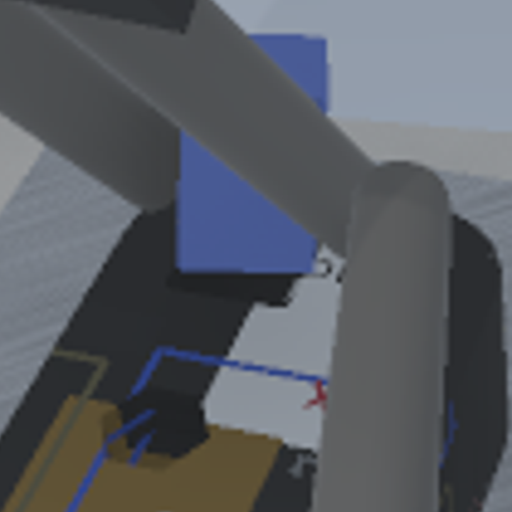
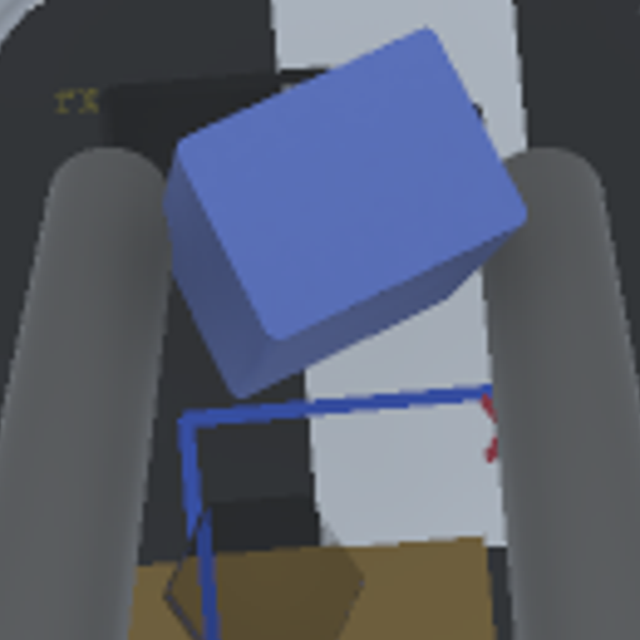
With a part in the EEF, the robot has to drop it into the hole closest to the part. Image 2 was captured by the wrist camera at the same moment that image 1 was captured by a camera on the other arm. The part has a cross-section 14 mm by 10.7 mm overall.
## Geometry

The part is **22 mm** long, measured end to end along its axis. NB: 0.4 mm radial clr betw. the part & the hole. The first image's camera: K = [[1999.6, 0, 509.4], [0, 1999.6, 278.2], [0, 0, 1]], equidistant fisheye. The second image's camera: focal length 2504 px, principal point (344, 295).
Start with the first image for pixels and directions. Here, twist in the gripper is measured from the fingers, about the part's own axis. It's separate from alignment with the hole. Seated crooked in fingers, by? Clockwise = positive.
-27°
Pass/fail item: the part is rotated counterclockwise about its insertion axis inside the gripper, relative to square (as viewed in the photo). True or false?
True
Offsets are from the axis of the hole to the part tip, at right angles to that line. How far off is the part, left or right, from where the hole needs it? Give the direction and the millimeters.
0.7 mm right
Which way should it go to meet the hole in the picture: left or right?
Left
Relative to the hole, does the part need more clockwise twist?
Yes.
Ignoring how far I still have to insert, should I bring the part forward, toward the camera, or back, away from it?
I should bring it back.
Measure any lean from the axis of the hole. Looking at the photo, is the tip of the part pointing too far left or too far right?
It's pointing too far left.
